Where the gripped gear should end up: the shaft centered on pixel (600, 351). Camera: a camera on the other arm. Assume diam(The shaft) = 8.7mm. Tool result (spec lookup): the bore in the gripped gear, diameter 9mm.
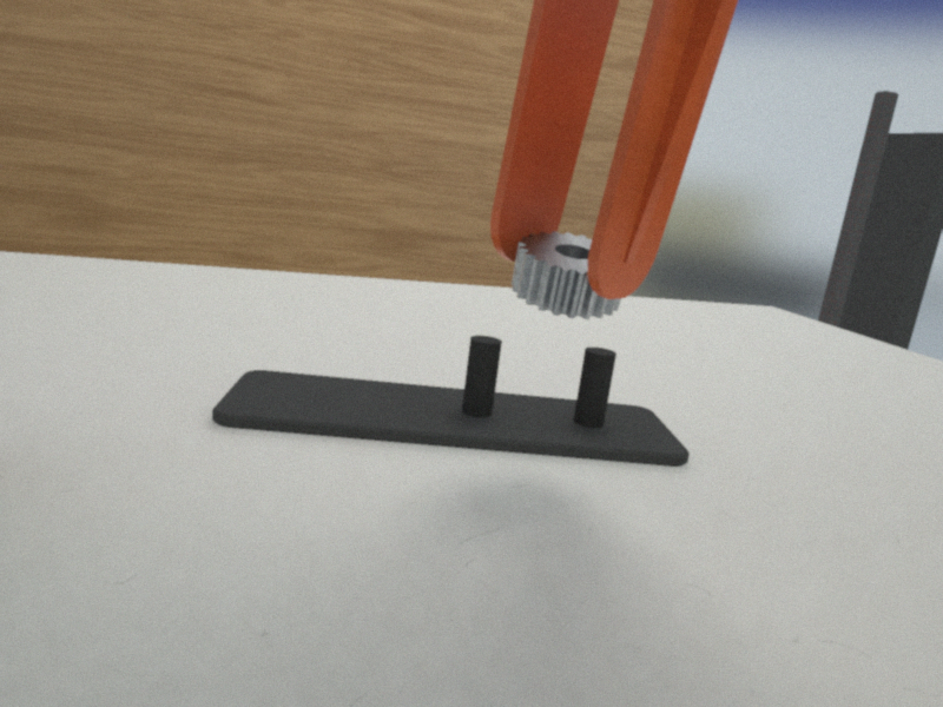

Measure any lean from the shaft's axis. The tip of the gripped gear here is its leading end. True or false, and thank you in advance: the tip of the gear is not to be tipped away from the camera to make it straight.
True

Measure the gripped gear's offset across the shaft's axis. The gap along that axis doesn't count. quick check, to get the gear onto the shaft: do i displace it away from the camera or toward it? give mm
away from the camera, 29.7 mm

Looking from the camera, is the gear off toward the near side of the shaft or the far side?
Near side

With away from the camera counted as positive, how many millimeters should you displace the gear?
29.7 mm

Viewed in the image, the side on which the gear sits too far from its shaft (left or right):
Left

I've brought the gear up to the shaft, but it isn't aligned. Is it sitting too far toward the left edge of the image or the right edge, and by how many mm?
The left edge, 11.1 mm

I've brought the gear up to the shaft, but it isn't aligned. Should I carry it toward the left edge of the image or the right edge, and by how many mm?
The right edge, 11.1 mm

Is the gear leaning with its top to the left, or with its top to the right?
Top to the right

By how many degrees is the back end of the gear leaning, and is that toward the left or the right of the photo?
4°, toward the right.
